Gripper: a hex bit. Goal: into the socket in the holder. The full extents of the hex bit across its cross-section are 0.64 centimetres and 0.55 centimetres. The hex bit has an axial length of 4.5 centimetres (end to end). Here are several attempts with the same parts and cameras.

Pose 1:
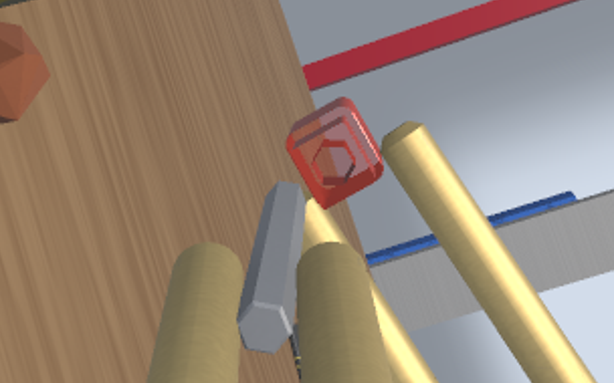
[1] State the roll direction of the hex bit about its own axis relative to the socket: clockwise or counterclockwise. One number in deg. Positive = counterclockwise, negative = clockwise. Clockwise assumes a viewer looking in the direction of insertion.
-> -9
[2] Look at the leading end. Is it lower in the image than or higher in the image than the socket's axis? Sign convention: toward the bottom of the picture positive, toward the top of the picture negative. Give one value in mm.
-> +4.8
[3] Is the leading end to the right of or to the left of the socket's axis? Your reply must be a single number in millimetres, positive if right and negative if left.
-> -7.2
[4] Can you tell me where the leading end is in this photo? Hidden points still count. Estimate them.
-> [286, 198]
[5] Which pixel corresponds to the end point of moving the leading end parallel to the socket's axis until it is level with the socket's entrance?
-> [286, 196]
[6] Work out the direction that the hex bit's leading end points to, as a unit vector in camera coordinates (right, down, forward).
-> [0.05, -0.09, 0.99]

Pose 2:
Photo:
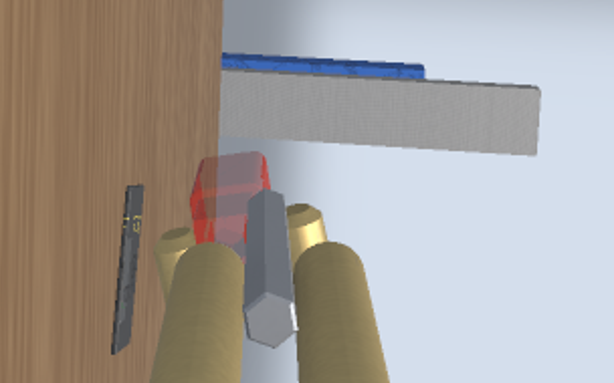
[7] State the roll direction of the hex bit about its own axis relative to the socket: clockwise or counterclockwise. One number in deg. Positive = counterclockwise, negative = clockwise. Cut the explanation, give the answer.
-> +1
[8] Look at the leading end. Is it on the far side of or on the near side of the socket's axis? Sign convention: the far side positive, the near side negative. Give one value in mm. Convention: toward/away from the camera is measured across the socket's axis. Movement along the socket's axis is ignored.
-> -10.0
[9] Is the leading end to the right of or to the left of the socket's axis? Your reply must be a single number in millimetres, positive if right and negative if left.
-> +5.6
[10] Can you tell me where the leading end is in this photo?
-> [267, 207]
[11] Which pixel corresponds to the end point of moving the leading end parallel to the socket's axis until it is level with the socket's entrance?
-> [268, 193]
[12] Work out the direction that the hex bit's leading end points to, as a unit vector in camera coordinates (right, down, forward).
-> [-0.03, -0.04, 1.00]

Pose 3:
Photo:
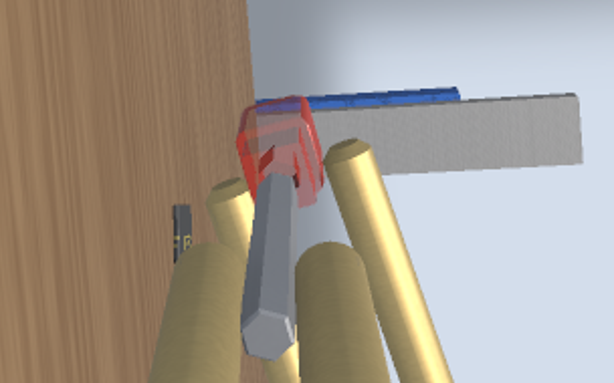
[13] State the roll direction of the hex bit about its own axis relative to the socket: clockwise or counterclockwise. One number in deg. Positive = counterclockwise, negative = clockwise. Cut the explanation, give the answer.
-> 0
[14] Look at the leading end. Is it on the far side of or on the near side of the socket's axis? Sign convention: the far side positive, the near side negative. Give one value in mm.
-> 0.0
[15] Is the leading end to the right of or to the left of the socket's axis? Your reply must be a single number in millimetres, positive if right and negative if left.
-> -0.1
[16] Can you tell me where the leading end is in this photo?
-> [277, 190]
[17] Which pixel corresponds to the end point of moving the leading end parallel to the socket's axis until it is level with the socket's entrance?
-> [278, 180]
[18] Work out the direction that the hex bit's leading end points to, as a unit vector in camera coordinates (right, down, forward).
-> [0.01, -0.14, 0.99]

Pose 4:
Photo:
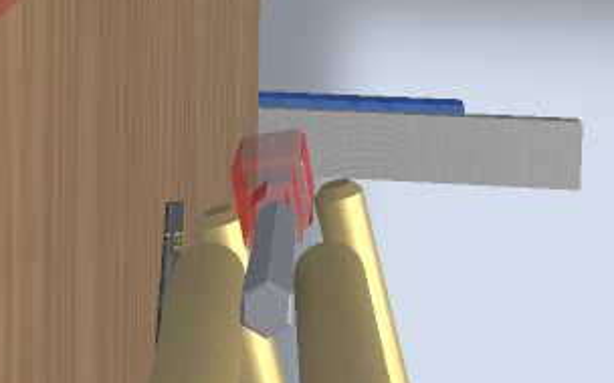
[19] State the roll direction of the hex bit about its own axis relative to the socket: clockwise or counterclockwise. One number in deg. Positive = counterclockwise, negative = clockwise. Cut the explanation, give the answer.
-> -10
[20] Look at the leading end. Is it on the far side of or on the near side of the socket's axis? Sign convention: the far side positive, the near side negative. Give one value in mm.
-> -2.9
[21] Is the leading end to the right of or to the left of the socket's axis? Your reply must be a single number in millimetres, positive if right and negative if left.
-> +1.6
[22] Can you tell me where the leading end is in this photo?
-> [278, 219]
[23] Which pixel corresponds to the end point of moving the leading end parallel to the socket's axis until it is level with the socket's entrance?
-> [280, 200]
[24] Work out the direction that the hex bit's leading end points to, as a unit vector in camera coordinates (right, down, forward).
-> [0.02, 0.03, 1.00]

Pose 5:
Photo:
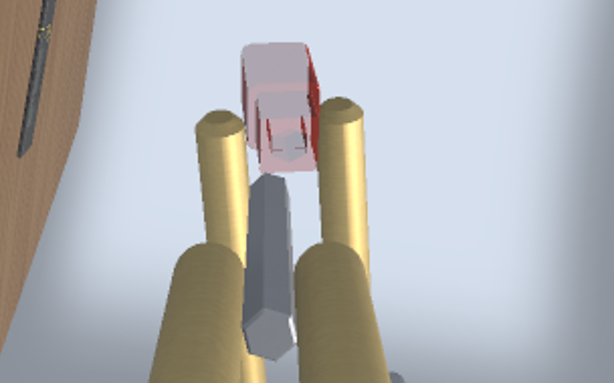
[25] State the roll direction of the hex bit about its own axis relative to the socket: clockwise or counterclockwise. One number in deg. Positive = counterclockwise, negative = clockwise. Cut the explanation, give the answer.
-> +13
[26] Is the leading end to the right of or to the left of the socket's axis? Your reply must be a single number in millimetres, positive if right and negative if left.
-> -4.4
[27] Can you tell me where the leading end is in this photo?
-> [269, 190]
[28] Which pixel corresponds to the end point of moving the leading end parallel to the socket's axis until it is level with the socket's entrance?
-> [262, 148]
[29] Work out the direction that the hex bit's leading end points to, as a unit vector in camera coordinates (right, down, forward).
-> [-0.02, -0.13, 0.99]

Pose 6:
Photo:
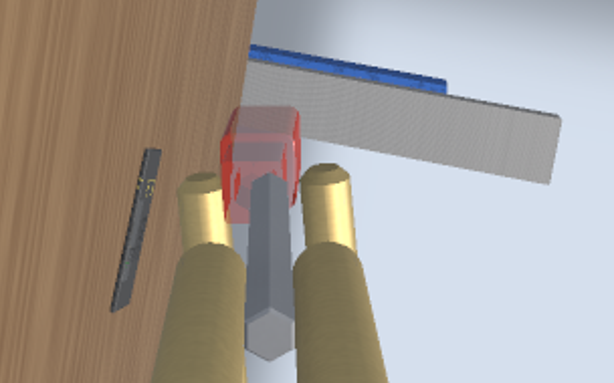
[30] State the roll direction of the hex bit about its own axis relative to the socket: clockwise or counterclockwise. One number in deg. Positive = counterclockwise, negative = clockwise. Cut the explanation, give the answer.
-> -2
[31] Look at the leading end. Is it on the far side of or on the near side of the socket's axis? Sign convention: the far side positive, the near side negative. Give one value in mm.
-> -3.1
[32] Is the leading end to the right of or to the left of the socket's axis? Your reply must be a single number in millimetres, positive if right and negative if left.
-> +2.4
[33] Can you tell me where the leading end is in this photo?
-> [269, 190]
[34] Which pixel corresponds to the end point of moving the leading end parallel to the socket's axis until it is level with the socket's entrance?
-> [272, 178]
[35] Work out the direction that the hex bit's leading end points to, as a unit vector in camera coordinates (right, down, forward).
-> [-0.02, -0.13, 0.99]

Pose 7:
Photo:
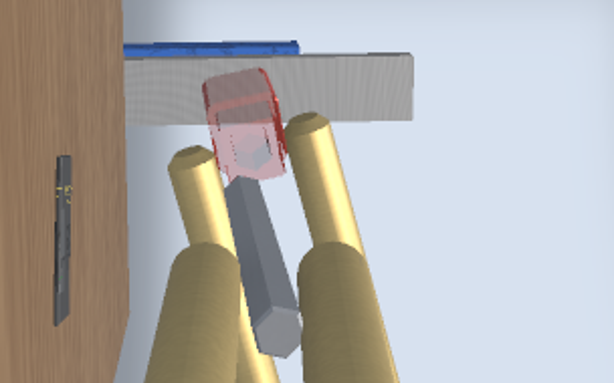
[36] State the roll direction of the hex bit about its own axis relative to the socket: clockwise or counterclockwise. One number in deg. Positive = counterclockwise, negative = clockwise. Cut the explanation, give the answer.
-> +4
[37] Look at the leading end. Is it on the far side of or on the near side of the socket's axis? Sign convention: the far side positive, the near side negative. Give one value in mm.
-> +1.0
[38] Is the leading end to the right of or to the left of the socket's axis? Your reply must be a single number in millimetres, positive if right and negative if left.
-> -3.1
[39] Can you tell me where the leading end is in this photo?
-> [243, 193]
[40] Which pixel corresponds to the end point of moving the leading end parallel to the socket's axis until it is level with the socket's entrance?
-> [236, 162]
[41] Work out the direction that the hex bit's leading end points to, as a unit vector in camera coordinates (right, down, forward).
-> [-0.14, -0.12, 0.98]

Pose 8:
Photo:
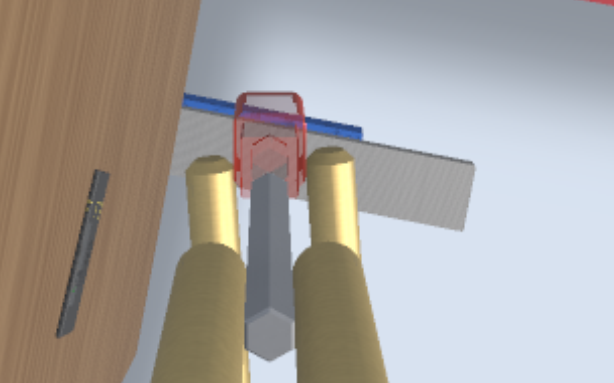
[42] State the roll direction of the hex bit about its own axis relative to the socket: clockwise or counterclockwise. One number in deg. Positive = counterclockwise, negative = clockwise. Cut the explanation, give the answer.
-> 0
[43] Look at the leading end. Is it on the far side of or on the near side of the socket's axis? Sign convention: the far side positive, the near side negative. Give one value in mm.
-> 0.0
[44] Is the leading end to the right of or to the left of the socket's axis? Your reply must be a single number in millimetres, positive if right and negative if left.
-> 0.0
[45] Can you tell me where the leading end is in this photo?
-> [269, 190]
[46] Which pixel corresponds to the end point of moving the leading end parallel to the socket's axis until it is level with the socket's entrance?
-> [269, 167]
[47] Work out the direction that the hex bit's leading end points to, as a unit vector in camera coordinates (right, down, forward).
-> [-0.02, -0.13, 0.99]
